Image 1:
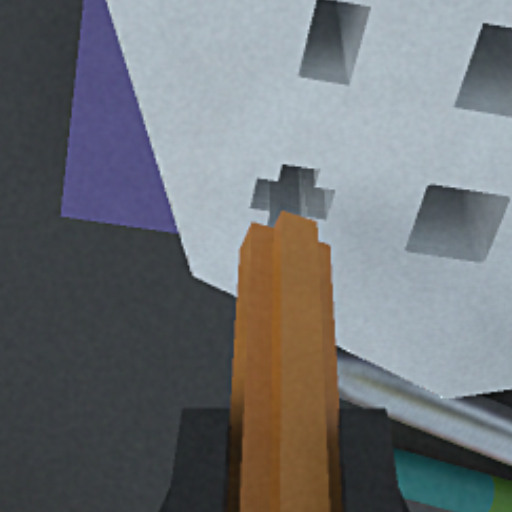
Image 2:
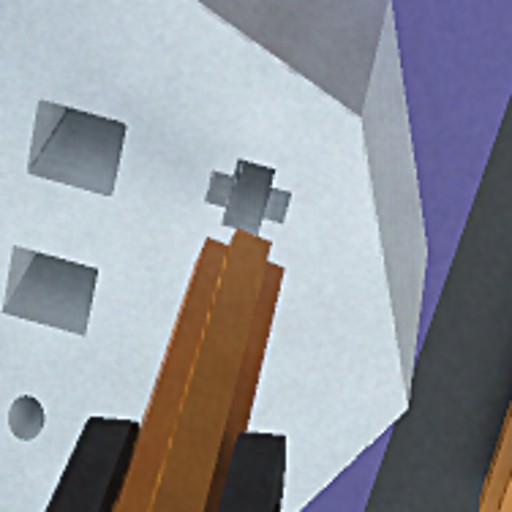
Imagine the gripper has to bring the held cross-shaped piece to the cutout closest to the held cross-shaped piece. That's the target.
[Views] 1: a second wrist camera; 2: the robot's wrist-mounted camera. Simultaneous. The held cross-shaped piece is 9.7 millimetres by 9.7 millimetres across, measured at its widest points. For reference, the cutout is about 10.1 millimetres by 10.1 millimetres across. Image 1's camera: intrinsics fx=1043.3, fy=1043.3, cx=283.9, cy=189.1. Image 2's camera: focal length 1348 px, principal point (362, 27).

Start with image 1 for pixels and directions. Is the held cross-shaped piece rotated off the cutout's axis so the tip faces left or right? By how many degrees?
right, 2°
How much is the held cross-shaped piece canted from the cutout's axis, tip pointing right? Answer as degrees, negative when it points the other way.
+2
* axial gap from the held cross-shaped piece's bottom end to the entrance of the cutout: 12 mm
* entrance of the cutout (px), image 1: (292, 199)
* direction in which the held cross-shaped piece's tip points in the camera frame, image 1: [0.00, -0.58, 0.82]
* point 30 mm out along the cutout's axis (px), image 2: (191, 356)
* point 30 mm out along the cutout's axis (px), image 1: (302, 368)
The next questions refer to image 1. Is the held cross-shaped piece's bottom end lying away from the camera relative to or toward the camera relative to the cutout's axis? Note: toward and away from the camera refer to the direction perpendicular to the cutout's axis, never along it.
toward
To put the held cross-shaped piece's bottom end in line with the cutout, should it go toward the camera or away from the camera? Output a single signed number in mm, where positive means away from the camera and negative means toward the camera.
+2
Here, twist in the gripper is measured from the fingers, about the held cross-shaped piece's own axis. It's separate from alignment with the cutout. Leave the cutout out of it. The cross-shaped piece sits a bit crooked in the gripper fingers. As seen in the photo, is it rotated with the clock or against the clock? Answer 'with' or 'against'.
with
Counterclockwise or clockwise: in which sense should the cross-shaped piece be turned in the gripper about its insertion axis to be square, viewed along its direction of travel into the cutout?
Counterclockwise
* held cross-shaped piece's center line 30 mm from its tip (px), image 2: (186, 452)
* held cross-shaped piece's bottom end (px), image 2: (239, 266)
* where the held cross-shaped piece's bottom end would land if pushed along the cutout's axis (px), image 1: (281, 188)
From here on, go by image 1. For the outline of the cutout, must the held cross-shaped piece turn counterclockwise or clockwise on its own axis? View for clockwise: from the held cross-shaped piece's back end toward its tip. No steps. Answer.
counterclockwise
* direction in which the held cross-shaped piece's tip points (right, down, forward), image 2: [0.09, -0.43, 0.90]
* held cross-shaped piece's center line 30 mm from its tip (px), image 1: (284, 447)
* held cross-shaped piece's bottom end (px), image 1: (284, 246)
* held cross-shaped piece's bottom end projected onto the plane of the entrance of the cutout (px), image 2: (258, 209)
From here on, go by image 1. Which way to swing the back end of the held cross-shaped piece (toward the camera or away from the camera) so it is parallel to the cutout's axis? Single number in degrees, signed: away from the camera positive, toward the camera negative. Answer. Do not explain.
0
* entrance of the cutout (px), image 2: (247, 197)
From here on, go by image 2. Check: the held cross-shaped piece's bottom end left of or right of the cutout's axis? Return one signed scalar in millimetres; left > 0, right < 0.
-2
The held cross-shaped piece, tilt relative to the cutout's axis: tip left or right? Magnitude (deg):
left, 2°
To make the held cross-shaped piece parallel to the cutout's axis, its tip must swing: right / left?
right
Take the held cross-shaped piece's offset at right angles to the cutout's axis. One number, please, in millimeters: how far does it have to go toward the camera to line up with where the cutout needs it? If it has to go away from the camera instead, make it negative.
+1 mm
